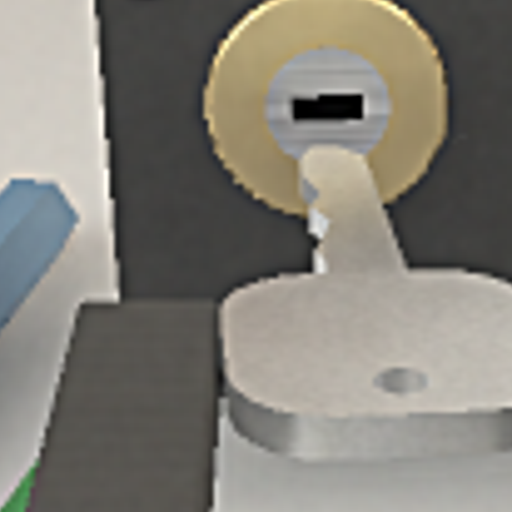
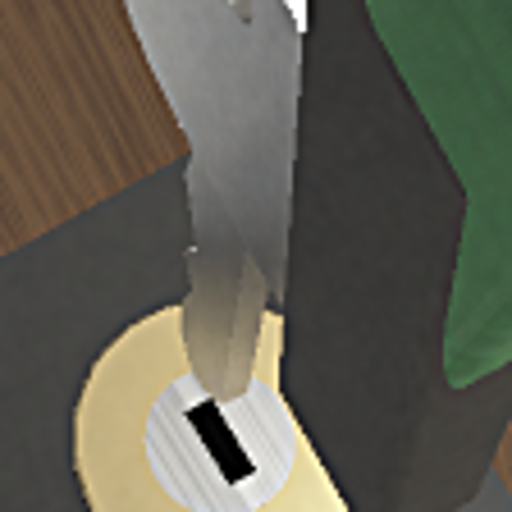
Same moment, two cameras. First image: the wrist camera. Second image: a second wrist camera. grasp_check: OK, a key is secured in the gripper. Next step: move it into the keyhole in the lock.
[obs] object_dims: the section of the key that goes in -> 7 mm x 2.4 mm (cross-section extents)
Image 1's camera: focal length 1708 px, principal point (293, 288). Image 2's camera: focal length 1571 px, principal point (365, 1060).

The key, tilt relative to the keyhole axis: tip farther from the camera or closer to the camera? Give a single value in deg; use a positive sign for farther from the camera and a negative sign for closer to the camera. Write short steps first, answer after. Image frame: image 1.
If it were straight, the key would be seen about 19° from end-on
It's seen about 20° from end-on
Its tail end leans 20 - 19 = 1° farther from the camera, so its tip points closer to the camera
So: -1
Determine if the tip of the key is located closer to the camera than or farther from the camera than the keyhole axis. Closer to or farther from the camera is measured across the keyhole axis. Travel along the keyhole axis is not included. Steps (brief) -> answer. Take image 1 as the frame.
Image 1: tip at (323, 157), keyhole at (327, 108)
Image 2: tip at (209, 371), keyhole at (220, 442)
Let g be the gap along the axis, d the offset away from image 1's camera, and s the offset to the right in image 1
s ≈ -0.6 mm
In image 1 it looks 4.8 mm out along the axis: 0.3 g + 0.95 d + 0.01 s = 4.8
In image 2 it looks 5.1 mm out along the axis: 0.38 g - 0.53 d - 0.76 s = 5.1
Solving: g = 13.4 mm, d = 0.8 mm
So: farther
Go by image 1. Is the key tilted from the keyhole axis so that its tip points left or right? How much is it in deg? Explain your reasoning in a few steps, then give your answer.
Tip at (323, 157)
50 mm back along its center line: (397, 393)
If it were straight, that would be at (334, 392)
The difference has a component of 62.7 px right
At about 14.13 px/mm, that's 62.7 / 14.13 = 4.4 mm
Its tail end leans asin(4.4 / 50) = 5° that way, so its tip points left
So: left, 5°
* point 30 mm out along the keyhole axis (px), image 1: (333, 211)
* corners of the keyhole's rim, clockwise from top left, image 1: (291, 96), (363, 94), (363, 119), (292, 122)
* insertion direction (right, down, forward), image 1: [0.00, -0.40, 0.92]
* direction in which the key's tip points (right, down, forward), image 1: [-0.09, -0.40, 0.91]
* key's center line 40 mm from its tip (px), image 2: (245, 95)
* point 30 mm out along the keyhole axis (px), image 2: (225, 263)
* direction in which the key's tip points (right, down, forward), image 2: [-0.15, -0.06, 0.99]
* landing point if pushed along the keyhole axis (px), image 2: (209, 440)
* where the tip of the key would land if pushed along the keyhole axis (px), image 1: (321, 115)
